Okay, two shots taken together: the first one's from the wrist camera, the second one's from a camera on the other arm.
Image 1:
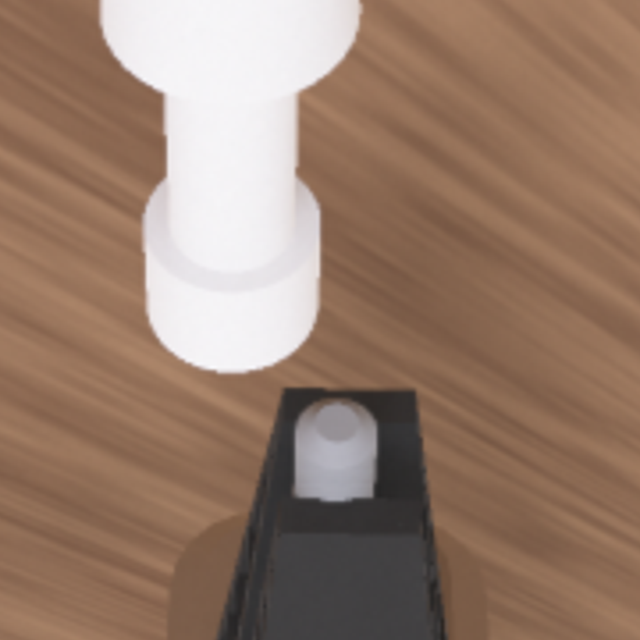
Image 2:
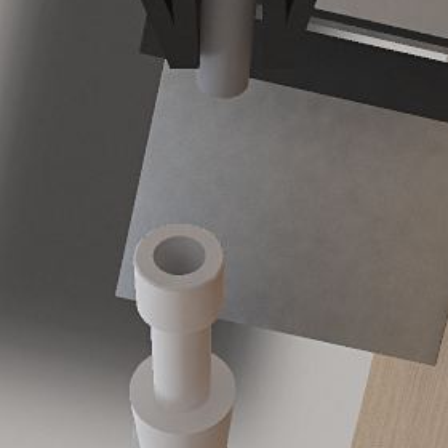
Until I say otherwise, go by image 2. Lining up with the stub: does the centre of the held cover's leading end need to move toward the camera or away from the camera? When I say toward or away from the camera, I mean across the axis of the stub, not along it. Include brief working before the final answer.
Image 2: leading end at (179, 255), stub at (221, 90)
Image 1: leading end at (232, 304), stub at (336, 423)
Let g be the gap along the axis, d the offset away from image 2's camera, and s the offset to the right in image 2
s ≈ -3.9 mm
In image 2 it looks 22.2 mm out along the axis: 0.77 g - 0.63 d - 0.01 s = 22.2
In image 1 it looks -7.8 mm across the axis (right is positive): 1.0 d - 0.05 s = -7.8
Solving: g = 22.2 mm, d = -8.0 mm
=> Away
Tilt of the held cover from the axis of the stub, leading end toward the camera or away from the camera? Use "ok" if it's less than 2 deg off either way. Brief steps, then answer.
Leading end at (179, 255)
30 mm back along its center line: (182, 387)
If it were straight, that would be at (172, 387)
The difference has a component of 0.1 px away from the camera
At about 5.44 px/mm, that's 0.1 / 5.44 = 0.0 mm
Its rear end leans asin(0.0 / 30) = 0° that way
=> ok
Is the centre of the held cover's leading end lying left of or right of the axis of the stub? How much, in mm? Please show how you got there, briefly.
Leading end at (179, 255), stub at (221, 90)
Gap along the axis ≈ 22.1 mm
Pushed straight on, it lands at (186, 130)
Its miss has a component of 32.0 px left
Scale that way ≈ 8.23 px/mm
Offset = 32.0 / 8.23 = 3.9 mm
=> Left, 3.9 mm
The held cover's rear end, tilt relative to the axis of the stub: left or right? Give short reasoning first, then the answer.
Leading end at (179, 255)
30 mm back along its center line: (182, 387)
If it were straight, that would be at (172, 387)
The difference has a component of 10.6 px right
At about 6.58 px/mm, that's 10.6 / 6.58 = 1.6 mm
Its rear end leans asin(1.6 / 30) = 3° that way, so its leading end points left
=> Right
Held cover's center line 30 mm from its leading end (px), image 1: (230, 11)
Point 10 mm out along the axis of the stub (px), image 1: (340, 353)
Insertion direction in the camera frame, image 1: [0.00, 0.66, 0.75]
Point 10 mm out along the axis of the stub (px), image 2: (216, 149)
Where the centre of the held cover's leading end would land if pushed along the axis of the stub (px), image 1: (234, 464)
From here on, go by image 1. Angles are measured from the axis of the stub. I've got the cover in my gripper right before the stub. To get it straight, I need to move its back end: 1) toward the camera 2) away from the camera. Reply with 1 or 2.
1
